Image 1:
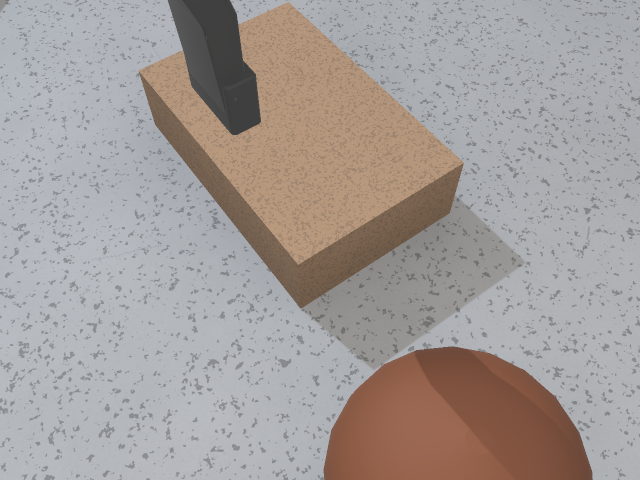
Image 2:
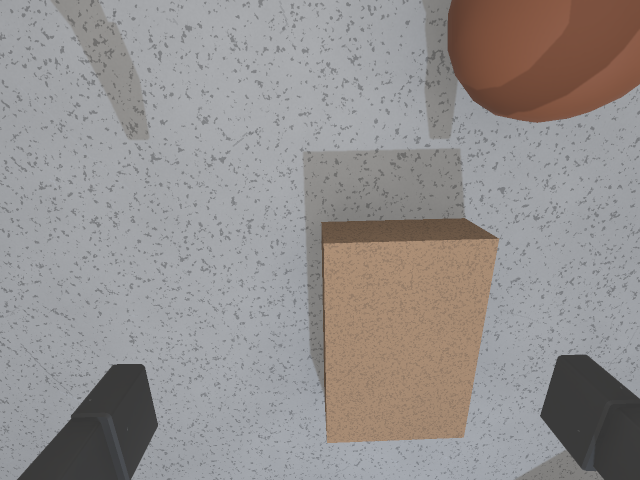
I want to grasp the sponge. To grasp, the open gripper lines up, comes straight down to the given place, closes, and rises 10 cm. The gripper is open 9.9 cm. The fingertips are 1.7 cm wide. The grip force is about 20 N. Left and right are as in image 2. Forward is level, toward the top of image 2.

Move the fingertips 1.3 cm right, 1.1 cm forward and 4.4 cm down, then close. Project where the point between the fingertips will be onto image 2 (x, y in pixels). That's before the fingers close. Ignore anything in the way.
(373, 275)

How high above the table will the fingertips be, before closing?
1.8 cm

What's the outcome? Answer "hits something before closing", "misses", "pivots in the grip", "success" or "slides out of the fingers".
success
